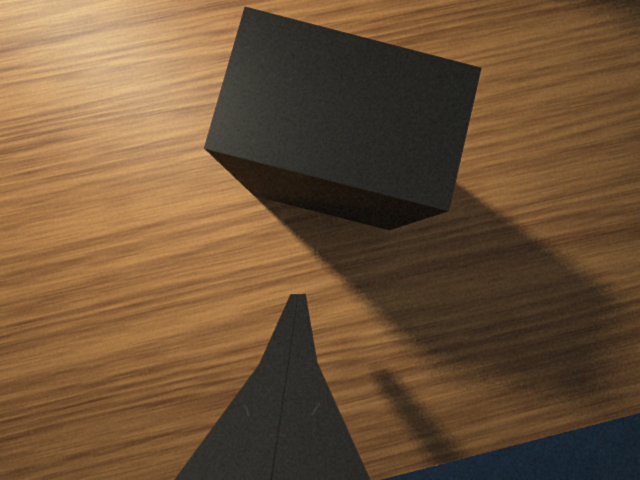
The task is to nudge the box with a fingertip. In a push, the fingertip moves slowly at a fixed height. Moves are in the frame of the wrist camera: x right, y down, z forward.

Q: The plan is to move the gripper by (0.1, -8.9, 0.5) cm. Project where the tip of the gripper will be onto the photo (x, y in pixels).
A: (300, 147)

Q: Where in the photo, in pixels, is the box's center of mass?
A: (336, 149)

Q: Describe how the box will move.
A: It slides, and turns clockwise by about 25° (seen from above).
